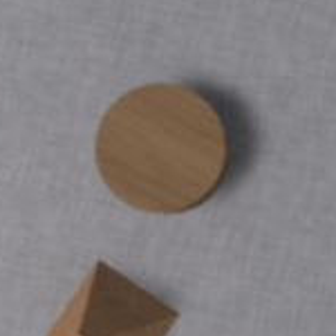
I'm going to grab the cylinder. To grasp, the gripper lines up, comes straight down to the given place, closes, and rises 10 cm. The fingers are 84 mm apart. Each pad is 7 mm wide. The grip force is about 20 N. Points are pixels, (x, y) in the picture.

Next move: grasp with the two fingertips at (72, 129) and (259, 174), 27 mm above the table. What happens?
It's held firmly, and lifts cleanly.
